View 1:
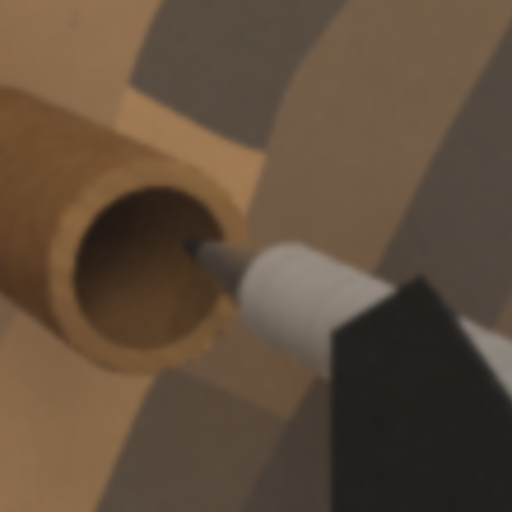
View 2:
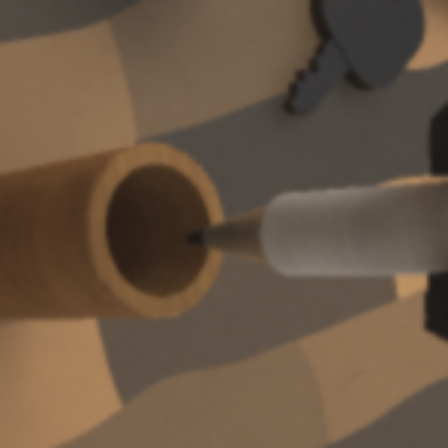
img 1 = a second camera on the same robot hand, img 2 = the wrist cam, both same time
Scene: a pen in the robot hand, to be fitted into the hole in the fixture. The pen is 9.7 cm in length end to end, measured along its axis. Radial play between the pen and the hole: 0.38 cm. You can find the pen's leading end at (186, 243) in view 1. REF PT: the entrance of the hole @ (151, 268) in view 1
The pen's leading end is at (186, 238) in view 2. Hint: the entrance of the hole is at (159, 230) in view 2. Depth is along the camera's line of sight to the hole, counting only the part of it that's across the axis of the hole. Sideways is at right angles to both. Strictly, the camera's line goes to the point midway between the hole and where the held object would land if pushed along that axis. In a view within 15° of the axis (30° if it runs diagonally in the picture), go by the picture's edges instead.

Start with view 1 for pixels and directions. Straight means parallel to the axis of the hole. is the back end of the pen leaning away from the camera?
yes
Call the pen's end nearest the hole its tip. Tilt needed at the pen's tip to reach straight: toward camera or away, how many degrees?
Away, 2.3°
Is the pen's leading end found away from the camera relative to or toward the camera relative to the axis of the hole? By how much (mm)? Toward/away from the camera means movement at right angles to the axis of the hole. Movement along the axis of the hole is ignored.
away, 2.0 mm
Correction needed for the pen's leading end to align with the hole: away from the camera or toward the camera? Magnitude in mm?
toward, 2.0 mm
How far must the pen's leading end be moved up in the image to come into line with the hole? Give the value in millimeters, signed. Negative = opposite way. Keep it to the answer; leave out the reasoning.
-4.0
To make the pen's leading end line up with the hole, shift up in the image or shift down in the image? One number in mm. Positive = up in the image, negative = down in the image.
-4.0
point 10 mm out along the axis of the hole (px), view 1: (195, 295)
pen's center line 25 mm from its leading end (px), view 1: (320, 312)
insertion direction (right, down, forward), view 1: [-0.27, -0.15, 0.95]
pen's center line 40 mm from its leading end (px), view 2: (432, 228)
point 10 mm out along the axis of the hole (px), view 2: (209, 224)
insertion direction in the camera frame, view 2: [-0.60, 0.01, 0.80]
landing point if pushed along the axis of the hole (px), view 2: (186, 238)
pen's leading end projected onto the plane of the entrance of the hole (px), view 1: (185, 243)
